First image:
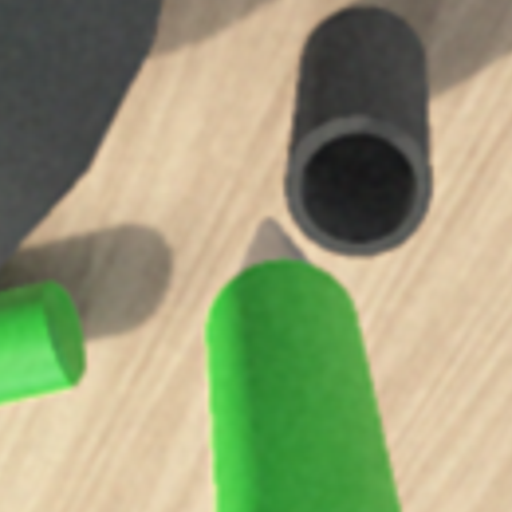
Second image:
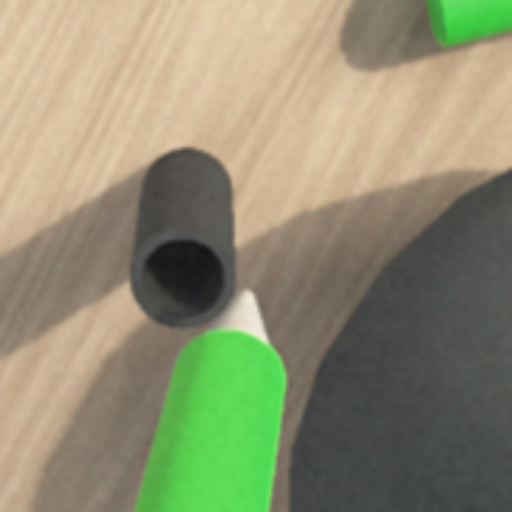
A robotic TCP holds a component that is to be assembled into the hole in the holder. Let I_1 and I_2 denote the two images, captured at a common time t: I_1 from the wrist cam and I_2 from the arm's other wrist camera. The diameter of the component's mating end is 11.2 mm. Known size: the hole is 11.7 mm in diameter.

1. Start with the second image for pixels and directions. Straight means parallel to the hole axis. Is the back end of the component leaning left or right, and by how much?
Left, 6°

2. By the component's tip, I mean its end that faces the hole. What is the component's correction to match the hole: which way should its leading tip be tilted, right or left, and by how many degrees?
Left, 6 degrees

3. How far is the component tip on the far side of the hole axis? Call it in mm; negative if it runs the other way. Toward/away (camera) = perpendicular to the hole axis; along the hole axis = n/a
-1

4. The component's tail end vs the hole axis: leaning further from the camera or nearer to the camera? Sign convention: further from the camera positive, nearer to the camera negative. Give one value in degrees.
+1

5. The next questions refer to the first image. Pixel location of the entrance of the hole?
(358, 188)

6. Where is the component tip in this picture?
(268, 228)

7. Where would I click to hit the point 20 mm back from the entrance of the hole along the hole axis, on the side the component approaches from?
(355, 271)

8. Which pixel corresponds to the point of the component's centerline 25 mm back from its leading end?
(283, 336)

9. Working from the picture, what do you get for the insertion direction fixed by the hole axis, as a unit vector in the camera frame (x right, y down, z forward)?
[0.02, -0.54, 0.84]

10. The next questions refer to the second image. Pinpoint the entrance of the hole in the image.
(182, 279)

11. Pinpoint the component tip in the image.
(245, 298)

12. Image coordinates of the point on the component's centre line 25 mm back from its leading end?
(228, 384)

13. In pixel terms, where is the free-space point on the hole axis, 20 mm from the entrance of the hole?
(180, 338)

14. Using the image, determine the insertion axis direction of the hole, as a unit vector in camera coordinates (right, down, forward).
[0.02, -0.54, 0.84]

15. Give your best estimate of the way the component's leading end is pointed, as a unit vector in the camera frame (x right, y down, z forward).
[0.13, -0.56, 0.82]

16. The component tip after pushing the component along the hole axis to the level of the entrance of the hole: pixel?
(244, 274)

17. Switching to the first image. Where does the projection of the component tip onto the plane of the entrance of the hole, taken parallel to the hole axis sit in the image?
(273, 195)
